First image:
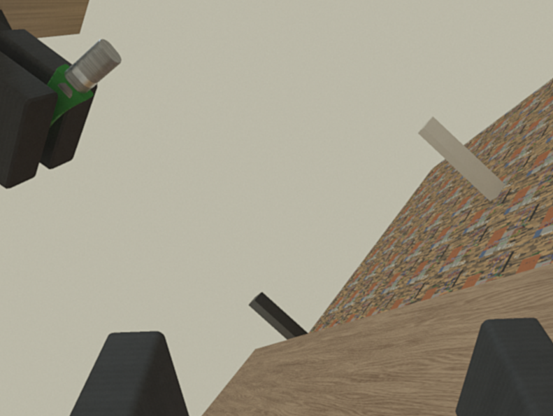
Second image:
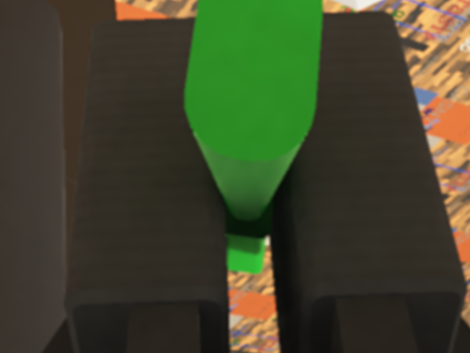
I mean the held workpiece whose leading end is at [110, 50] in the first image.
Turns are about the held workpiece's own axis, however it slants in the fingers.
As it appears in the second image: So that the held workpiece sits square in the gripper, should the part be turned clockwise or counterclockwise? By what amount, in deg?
10° counterclockwise
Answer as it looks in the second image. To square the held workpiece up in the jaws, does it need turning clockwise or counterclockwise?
counterclockwise
